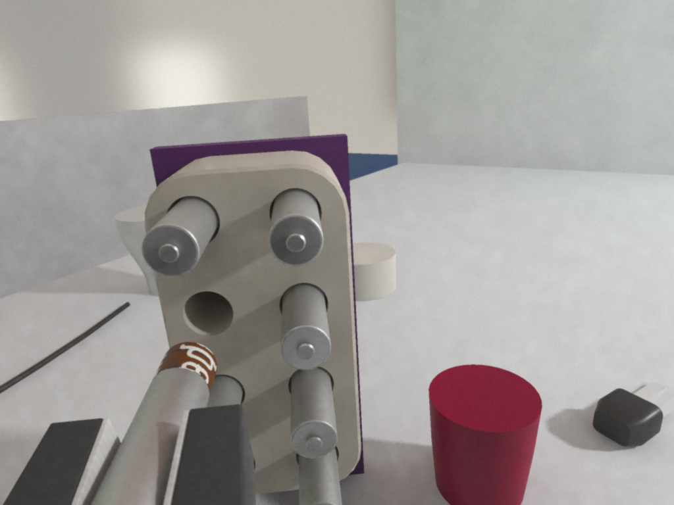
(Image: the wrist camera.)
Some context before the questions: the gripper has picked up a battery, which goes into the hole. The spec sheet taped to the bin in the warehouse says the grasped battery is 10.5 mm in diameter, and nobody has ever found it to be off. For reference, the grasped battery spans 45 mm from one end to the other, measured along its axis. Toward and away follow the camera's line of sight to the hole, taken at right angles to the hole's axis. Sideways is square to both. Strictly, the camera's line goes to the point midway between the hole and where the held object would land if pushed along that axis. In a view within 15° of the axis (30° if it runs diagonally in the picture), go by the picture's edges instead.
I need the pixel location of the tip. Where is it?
(190, 364)

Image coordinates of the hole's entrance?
(208, 313)

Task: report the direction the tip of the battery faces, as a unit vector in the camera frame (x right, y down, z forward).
[-0.08, -0.33, 0.94]

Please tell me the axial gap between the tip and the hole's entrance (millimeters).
22.7 mm

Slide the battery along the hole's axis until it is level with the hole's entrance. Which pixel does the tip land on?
(209, 312)
